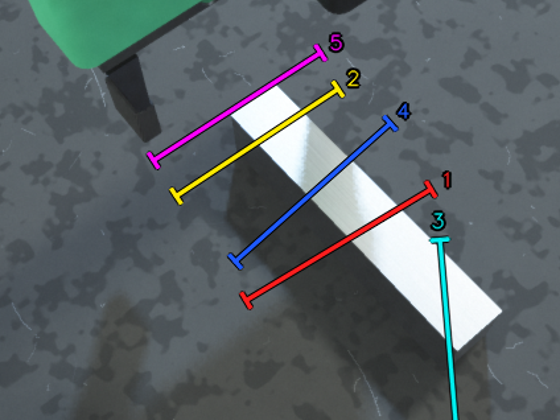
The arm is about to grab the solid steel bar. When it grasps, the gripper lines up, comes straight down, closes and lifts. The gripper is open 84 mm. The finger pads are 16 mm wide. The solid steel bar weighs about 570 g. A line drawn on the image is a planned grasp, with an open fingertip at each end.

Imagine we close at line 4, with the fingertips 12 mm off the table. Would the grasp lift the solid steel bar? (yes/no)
yes
